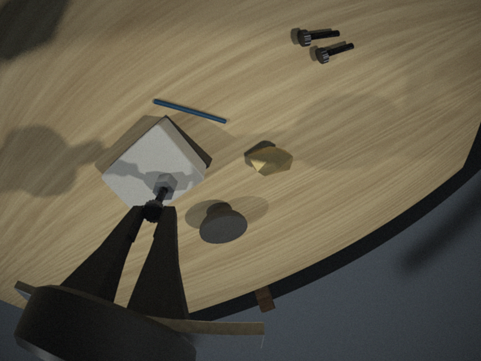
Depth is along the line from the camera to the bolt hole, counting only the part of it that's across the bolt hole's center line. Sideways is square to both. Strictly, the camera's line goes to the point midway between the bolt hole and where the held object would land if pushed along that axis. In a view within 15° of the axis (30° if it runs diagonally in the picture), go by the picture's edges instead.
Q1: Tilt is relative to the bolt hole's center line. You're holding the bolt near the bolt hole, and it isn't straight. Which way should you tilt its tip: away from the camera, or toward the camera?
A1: toward
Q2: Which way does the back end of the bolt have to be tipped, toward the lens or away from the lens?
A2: Away from the lens
